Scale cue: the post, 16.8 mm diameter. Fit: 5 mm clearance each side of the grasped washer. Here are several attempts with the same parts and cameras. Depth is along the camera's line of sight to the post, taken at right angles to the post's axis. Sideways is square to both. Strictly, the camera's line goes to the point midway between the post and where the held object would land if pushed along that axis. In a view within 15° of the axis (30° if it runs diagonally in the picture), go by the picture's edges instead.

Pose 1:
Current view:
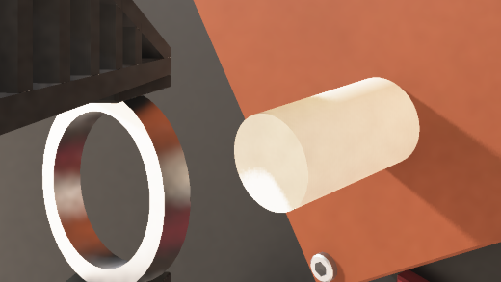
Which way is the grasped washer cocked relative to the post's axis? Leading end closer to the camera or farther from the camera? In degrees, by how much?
Farther, 6°
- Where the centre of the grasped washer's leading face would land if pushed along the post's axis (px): (180, 165)

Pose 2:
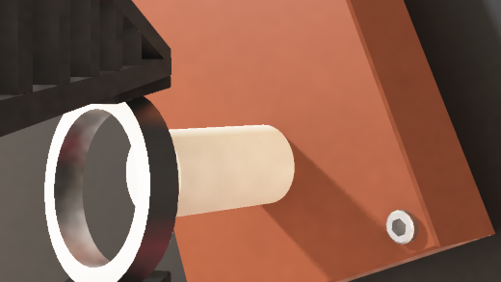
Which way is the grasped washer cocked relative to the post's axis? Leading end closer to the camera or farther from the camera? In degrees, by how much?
Closer, 3°
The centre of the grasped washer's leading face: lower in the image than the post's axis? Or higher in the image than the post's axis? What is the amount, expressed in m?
Lower, 0.0015 m
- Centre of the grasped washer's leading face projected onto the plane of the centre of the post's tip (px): (170, 181)

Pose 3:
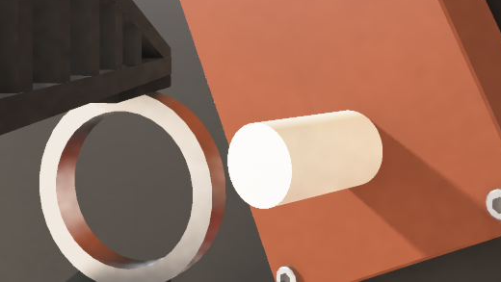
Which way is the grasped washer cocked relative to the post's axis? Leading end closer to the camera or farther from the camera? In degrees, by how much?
Farther, 21°
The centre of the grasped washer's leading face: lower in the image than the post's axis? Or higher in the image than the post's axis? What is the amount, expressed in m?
Higher, 0.0008 m
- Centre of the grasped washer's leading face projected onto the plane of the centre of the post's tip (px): (241, 164)

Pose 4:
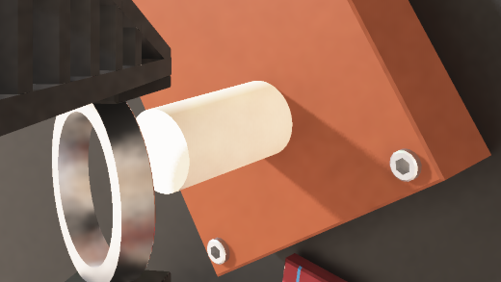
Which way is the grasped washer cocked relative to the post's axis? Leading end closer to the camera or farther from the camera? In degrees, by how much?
Closer, 15°
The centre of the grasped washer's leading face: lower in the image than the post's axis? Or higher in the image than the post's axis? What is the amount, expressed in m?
Lower, 0.0030 m
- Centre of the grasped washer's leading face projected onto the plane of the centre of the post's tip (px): (177, 162)

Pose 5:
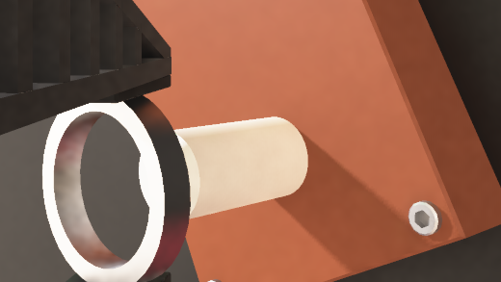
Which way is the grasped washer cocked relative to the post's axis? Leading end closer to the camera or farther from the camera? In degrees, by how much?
0°
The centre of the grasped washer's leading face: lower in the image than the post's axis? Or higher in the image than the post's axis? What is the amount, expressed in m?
0.0000 m
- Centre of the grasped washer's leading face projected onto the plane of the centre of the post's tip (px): (168, 176)
